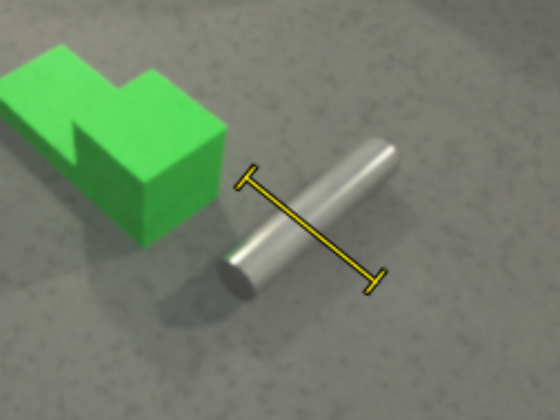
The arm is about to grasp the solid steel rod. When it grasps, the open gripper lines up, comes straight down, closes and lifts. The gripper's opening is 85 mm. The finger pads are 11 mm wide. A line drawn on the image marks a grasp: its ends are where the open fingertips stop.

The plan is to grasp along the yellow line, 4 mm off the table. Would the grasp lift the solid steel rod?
Yes
